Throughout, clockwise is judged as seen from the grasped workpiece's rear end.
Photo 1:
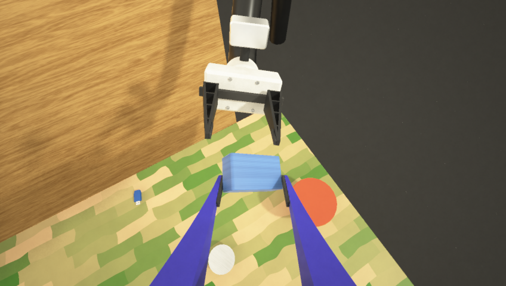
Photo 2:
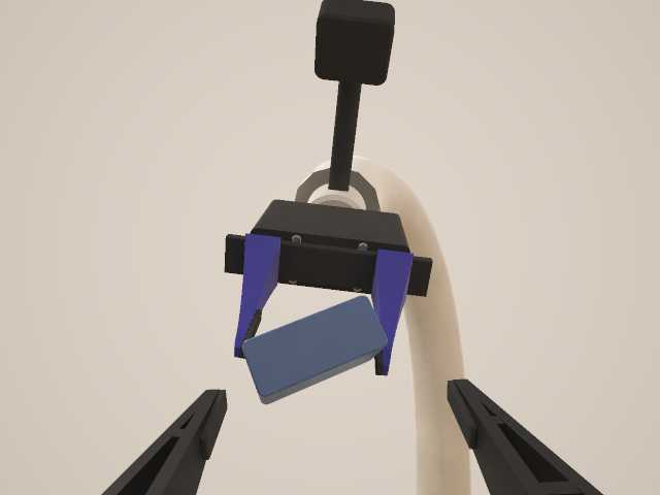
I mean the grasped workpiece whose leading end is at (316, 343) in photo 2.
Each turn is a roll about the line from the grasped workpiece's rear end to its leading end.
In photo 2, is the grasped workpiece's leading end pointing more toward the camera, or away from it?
Toward
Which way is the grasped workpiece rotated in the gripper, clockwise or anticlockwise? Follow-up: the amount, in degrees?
30 degrees clockwise
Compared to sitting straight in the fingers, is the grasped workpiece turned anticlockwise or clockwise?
Clockwise
